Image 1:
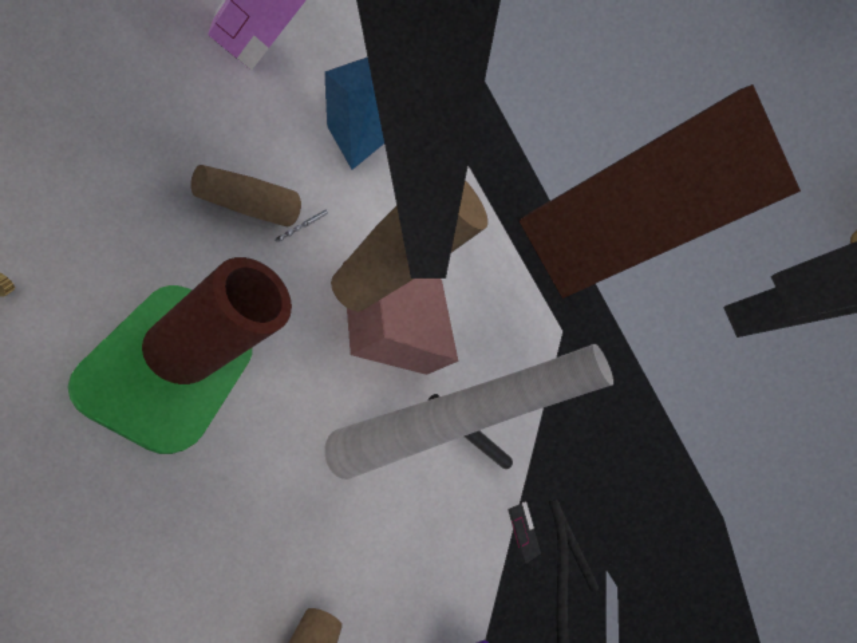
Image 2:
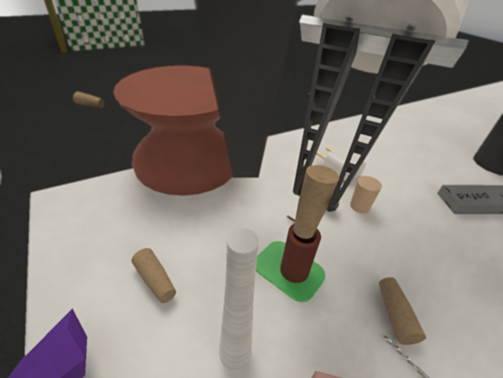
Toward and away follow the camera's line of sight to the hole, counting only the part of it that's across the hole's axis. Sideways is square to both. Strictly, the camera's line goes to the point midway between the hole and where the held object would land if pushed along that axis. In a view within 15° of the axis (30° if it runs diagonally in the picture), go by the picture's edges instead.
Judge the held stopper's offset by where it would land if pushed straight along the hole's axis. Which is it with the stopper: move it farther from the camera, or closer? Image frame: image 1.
Move it closer to the camera, 9.3 mm.
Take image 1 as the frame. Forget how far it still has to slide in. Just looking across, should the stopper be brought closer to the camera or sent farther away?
closer
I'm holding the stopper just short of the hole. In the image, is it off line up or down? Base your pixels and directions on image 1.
down
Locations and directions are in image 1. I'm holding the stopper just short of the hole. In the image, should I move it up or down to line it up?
up
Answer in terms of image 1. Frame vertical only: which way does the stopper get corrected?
Toward the top
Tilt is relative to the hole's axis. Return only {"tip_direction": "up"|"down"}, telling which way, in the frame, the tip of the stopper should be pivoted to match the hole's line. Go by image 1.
{"tip_direction": "up"}
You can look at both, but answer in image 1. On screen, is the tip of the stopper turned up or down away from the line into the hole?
down
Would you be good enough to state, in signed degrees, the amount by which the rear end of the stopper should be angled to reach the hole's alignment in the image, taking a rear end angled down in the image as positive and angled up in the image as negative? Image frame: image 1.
+5.9°
